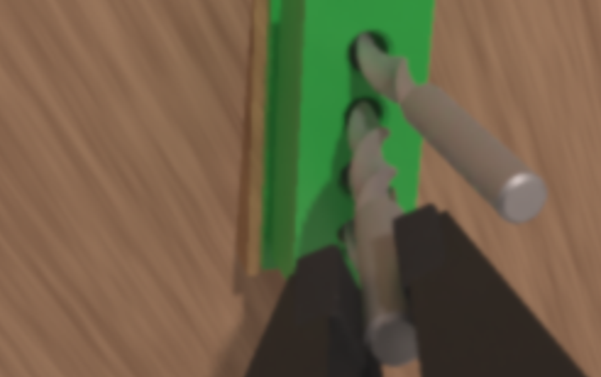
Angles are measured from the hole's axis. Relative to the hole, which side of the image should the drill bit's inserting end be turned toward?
Left
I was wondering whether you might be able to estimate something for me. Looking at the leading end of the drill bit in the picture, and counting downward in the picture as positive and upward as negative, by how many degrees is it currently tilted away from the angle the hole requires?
+4°
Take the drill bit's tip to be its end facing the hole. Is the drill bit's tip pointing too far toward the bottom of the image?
Yes
